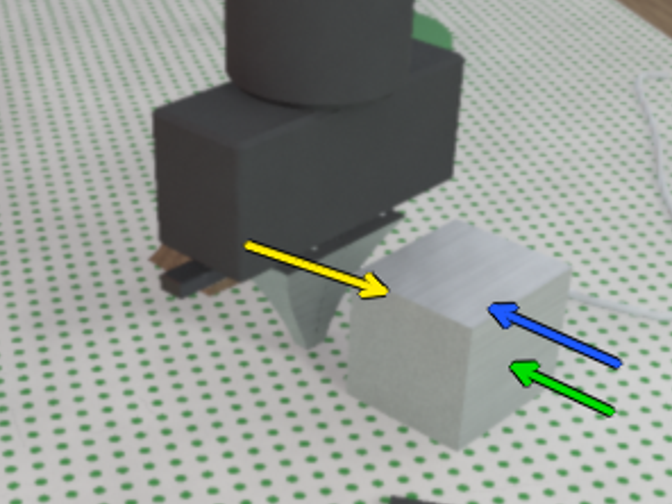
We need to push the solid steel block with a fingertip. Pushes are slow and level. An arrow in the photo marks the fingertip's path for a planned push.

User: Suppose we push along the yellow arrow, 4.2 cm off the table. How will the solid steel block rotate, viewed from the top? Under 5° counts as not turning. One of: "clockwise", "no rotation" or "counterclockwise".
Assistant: counterclockwise
